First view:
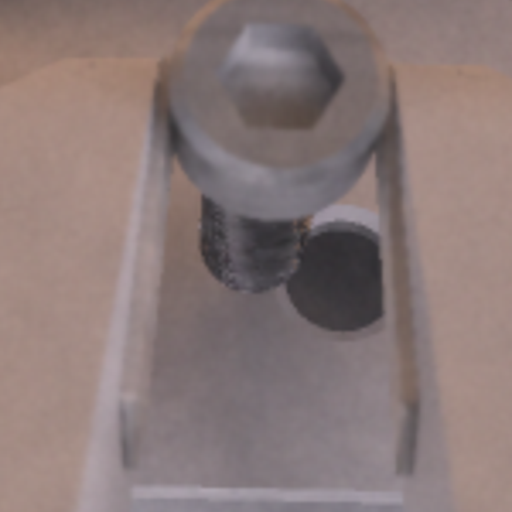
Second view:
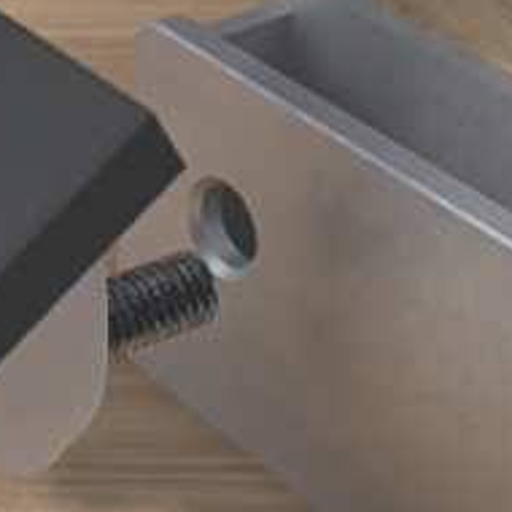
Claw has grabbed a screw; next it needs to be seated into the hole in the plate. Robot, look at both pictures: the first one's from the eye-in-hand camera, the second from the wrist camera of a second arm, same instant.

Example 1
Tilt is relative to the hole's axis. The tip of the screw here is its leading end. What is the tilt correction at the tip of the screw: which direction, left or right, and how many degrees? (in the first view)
Right, 3°
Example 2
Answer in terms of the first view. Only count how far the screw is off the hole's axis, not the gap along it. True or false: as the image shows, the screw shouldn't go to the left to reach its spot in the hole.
True
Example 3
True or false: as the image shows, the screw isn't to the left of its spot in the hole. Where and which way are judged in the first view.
False
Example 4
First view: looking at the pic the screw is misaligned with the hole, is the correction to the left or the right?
to the right
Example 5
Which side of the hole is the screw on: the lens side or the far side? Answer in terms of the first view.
the lens side
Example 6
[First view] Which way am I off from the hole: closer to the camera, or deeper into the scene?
Closer to the camera.
